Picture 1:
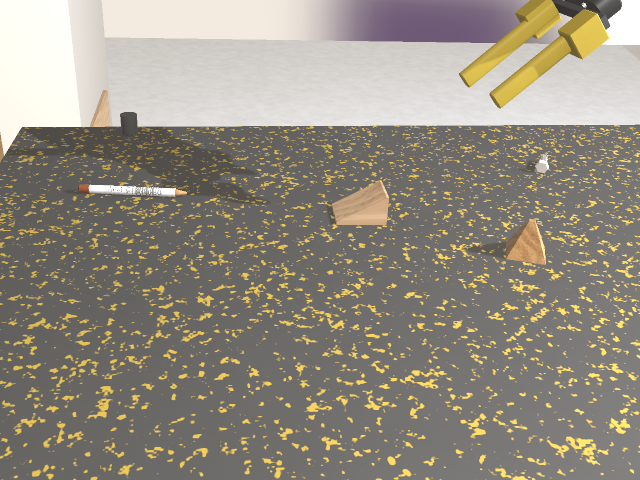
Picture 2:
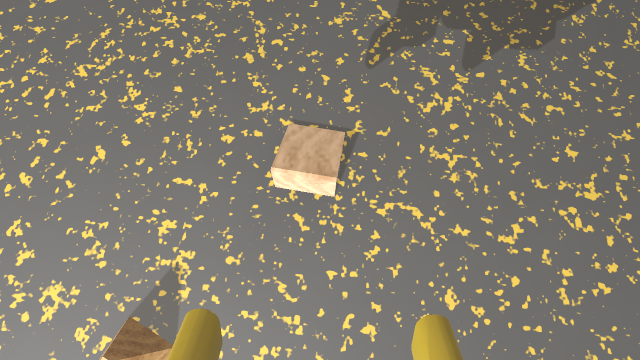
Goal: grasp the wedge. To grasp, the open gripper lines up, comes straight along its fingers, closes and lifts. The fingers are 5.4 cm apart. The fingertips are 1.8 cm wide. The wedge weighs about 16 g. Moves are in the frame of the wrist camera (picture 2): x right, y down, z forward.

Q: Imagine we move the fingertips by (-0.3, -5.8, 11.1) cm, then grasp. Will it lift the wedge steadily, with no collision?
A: No.
